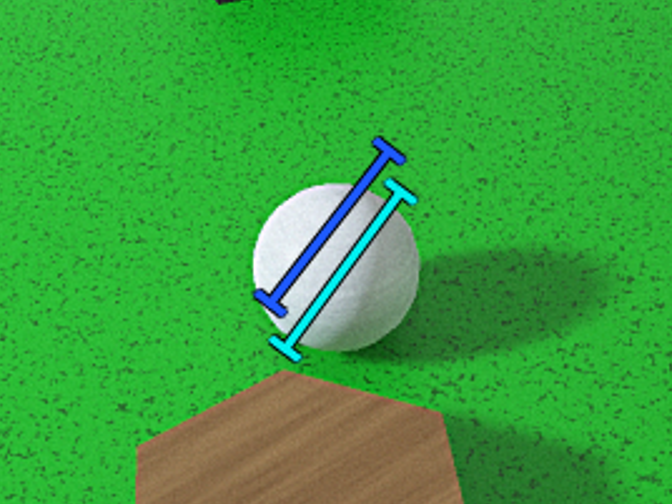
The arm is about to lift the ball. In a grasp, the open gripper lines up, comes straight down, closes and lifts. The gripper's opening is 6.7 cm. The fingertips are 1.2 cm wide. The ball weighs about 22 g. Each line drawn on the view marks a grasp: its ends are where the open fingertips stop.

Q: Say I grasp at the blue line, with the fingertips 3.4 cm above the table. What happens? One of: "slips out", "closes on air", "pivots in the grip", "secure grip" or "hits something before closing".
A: slips out
